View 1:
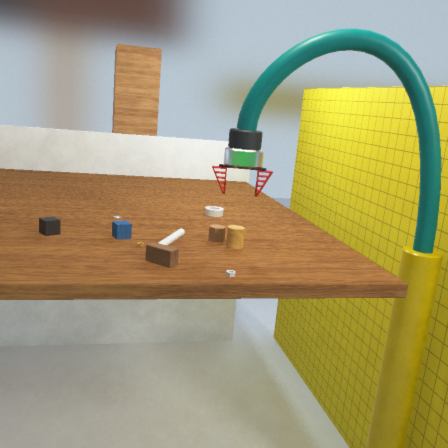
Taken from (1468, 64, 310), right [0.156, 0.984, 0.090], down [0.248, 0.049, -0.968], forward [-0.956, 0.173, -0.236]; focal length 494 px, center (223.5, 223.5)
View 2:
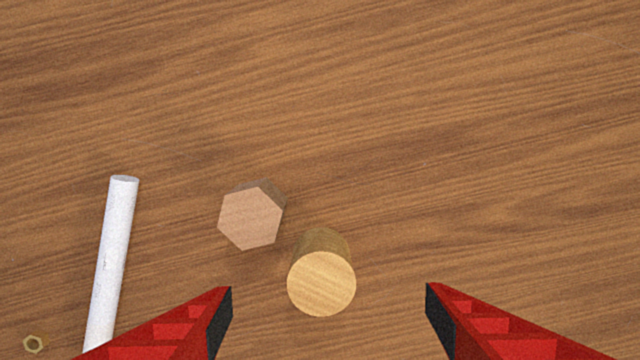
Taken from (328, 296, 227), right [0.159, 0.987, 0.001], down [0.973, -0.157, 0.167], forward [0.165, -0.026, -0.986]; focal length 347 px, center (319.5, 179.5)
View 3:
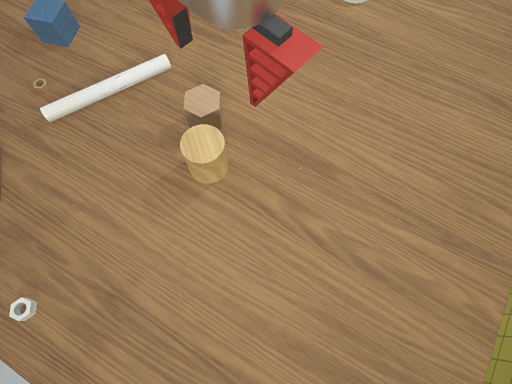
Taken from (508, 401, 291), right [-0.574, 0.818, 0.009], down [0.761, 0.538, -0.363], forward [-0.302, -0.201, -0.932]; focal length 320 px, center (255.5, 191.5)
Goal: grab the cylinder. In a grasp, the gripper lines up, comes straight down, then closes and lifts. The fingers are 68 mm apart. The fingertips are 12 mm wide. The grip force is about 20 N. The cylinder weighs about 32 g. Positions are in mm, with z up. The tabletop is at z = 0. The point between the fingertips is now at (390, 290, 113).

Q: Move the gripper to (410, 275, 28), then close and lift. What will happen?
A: It's held firmly, and lifts cleanly.

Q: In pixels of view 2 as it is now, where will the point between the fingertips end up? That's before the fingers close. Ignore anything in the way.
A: (306, 262)

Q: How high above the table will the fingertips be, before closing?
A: 28 mm

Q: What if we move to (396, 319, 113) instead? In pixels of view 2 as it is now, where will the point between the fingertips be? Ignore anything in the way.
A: (413, 304)

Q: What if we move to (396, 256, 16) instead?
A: (274, 239)

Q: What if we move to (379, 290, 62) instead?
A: (322, 226)
